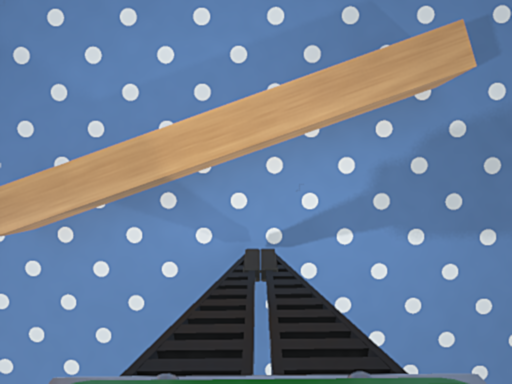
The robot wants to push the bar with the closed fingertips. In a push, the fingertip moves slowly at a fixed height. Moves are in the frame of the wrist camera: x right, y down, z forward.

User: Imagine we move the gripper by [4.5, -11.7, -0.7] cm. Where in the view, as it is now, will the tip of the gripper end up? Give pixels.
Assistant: [354, 12]

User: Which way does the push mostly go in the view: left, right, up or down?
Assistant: up

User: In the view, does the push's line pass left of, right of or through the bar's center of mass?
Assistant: Right of it

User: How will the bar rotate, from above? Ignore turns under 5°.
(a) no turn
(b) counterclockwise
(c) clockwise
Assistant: b

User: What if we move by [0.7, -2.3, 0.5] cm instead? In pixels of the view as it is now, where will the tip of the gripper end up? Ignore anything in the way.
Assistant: [273, 208]

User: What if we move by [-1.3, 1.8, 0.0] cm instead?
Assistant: [233, 288]

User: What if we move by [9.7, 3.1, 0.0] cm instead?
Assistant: [450, 315]
